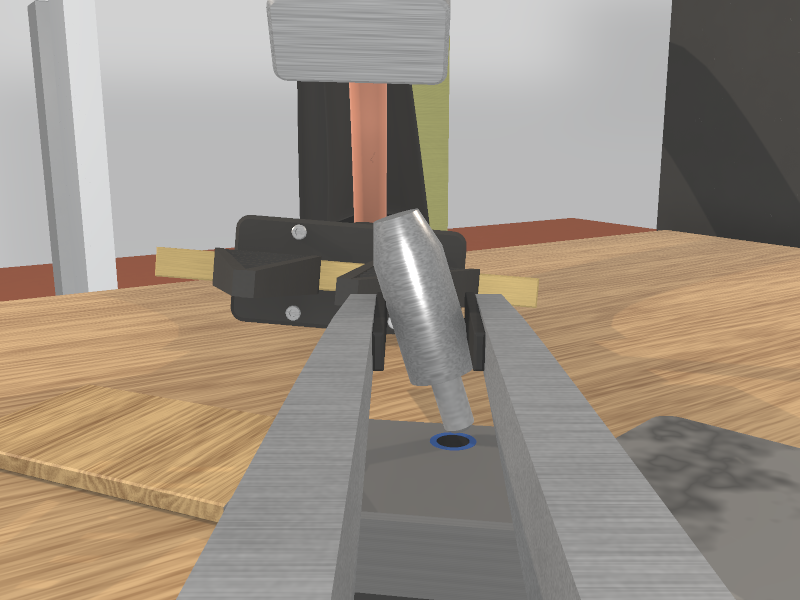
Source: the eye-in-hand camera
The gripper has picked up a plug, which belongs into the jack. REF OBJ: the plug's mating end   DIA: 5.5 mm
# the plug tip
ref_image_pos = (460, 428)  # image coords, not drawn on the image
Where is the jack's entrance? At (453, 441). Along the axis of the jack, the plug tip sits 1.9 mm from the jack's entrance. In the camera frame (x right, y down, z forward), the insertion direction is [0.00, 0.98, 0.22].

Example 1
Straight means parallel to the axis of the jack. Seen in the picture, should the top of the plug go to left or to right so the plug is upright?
right
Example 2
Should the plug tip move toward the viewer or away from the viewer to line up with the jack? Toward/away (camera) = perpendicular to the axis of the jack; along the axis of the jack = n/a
toward
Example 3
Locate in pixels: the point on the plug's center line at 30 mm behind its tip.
(412, 269)
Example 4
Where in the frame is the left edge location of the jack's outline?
(436, 440)
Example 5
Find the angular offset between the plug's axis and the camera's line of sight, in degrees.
69 deg
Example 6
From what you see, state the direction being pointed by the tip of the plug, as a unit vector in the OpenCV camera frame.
[0.29, 0.94, 0.20]
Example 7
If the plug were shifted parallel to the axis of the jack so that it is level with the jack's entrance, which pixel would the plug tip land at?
(460, 438)
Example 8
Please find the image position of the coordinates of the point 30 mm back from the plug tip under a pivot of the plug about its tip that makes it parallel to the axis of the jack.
(463, 263)
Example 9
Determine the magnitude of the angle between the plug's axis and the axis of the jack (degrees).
17 deg
